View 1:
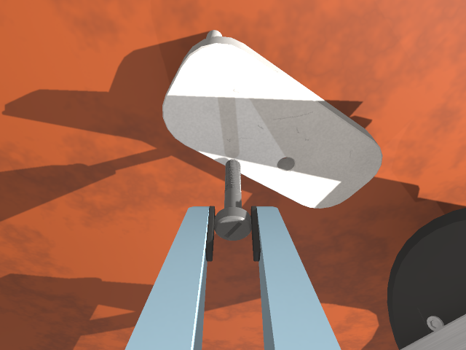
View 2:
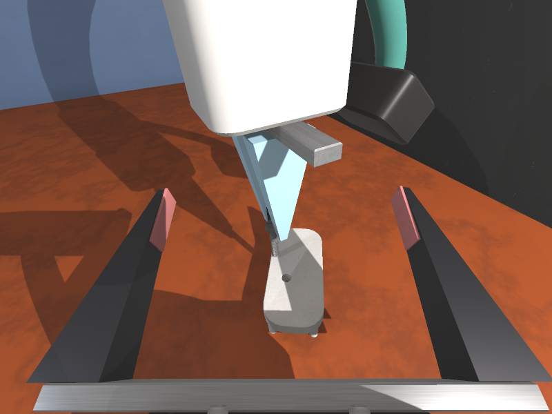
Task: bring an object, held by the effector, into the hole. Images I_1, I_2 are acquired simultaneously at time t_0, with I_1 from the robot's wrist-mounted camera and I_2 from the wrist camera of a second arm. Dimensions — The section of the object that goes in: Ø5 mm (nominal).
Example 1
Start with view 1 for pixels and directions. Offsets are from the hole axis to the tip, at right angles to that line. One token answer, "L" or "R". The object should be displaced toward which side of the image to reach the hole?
R
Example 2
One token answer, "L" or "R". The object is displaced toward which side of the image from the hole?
L
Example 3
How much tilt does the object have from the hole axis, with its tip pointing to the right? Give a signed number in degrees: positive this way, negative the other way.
0
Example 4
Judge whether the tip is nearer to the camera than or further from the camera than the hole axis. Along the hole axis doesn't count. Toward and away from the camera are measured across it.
nearer
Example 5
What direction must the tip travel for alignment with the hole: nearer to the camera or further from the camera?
further
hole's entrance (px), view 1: (286, 164)
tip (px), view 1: (232, 164)
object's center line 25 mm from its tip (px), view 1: (232, 222)
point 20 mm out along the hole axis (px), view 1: (296, 206)
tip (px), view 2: (275, 254)
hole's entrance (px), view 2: (286, 277)
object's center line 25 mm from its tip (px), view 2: (272, 226)
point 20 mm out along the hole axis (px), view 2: (284, 256)
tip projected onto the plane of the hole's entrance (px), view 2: (275, 256)
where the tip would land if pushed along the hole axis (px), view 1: (232, 160)
